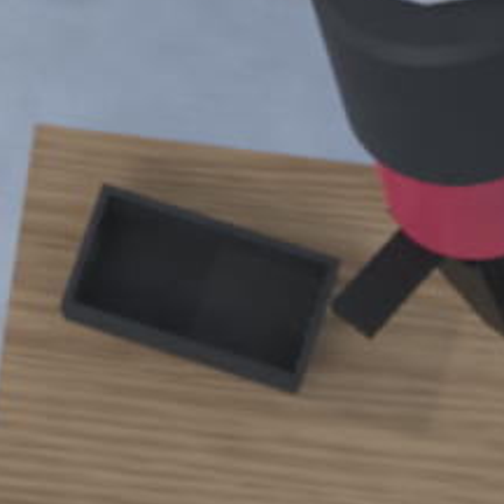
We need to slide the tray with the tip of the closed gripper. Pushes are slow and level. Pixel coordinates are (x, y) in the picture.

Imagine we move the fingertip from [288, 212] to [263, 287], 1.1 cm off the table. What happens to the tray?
It slides, and turns clockwise by about 20° (seen from above).
